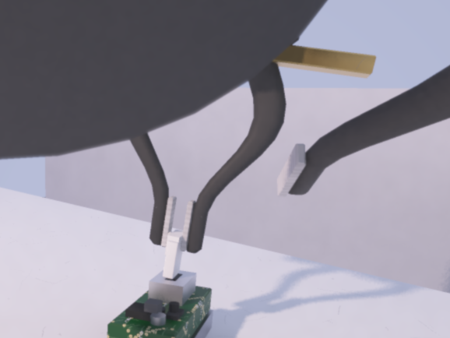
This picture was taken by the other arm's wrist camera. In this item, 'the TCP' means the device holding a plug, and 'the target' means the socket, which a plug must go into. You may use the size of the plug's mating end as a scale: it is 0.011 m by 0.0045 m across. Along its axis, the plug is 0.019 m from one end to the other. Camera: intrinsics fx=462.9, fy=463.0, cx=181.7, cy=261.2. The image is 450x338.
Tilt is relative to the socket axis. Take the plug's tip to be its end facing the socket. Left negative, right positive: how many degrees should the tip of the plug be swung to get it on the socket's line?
5°

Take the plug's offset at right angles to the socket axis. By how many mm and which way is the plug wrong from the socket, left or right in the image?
1.3 mm left

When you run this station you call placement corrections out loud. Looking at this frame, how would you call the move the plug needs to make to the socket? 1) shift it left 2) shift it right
2

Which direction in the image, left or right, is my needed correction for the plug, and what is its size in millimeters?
Right, 1.3 mm
